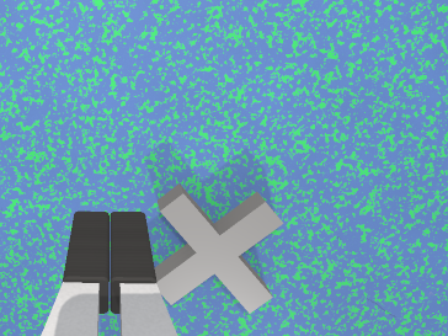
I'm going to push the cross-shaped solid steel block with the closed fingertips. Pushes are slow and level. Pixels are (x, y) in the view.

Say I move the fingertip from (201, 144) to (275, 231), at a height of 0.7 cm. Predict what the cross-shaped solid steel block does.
It slides, and turns clockwise by about 30° (seen from above).
